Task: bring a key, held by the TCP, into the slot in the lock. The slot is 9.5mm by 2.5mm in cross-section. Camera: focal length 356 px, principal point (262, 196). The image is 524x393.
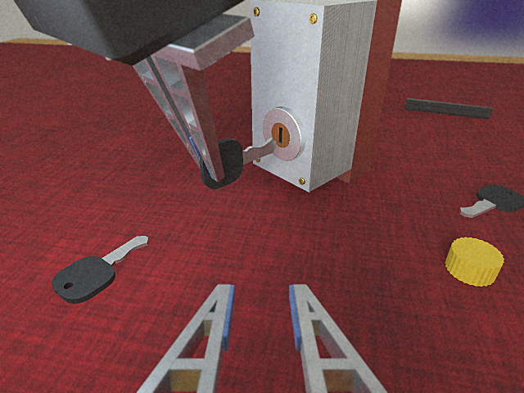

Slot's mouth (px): (280, 135)
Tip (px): (275, 143)
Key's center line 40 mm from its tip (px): (216, 166)
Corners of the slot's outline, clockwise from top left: (279, 126), (282, 128), (281, 143), (278, 142)
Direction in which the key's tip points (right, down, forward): [0.75, -0.36, 0.55]
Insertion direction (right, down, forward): [0.73, -0.37, 0.57]
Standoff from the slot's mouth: 8.0 mm
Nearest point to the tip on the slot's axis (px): (270, 139)
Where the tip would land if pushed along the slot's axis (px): (285, 139)

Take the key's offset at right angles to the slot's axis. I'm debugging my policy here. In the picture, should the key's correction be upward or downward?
Upward

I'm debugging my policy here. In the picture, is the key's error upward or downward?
Downward

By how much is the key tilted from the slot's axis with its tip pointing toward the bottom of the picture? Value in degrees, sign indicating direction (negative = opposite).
1

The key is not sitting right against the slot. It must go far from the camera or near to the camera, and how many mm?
Far from the camera, by 2.4 mm.

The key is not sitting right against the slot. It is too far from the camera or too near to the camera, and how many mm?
Too near to the camera, by 2.4 mm.

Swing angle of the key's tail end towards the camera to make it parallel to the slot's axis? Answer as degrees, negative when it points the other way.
1
